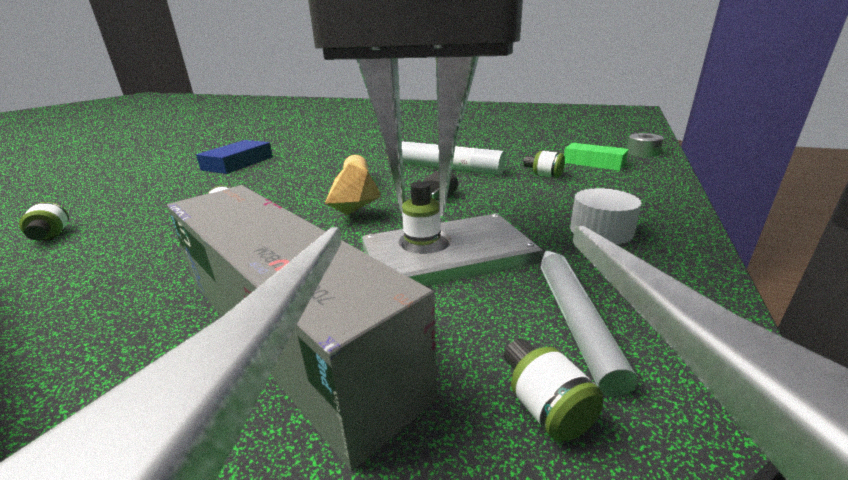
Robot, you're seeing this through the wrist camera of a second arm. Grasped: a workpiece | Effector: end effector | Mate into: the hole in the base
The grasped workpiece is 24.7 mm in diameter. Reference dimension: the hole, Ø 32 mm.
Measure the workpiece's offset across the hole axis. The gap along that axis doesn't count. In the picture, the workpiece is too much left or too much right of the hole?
Too much left
